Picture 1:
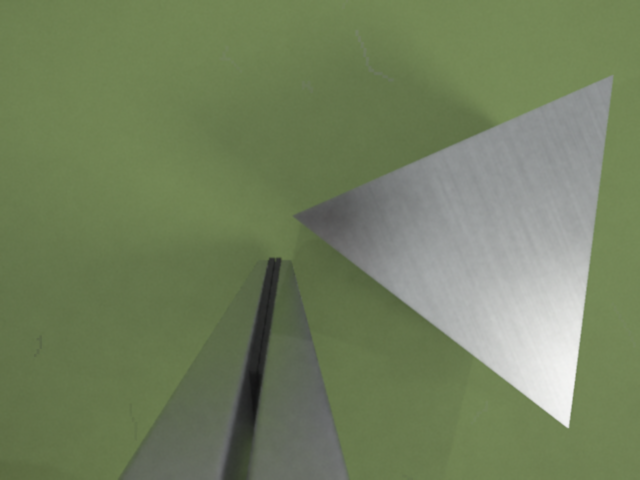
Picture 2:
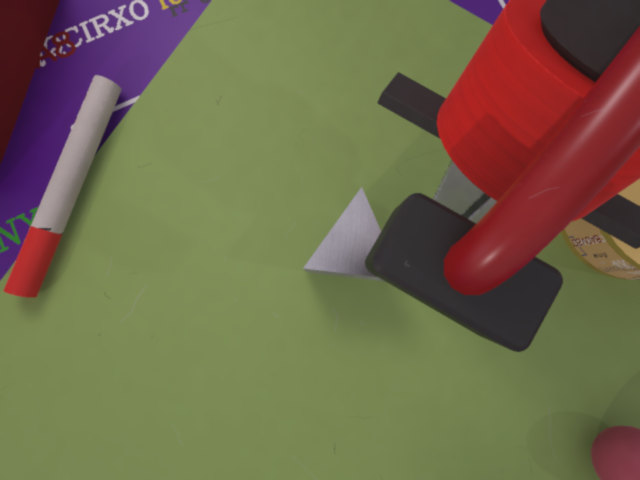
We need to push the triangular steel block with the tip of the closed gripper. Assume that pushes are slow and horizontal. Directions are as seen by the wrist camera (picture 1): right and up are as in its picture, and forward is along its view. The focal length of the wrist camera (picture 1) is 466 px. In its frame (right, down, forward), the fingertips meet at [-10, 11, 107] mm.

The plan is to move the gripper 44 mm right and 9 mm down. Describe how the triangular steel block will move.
It slides, and turns counterclockwise by about 20° (seen from above).
